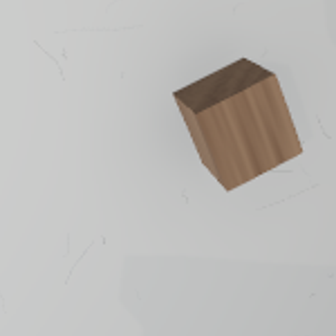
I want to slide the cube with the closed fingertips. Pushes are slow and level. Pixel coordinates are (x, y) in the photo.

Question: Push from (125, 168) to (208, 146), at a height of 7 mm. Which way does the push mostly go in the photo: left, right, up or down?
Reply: right

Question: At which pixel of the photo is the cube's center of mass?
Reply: (236, 121)

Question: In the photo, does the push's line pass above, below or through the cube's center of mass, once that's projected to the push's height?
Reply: Below it

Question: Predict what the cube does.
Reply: It slides, and turns counterclockwise by about 25° (seen from above).
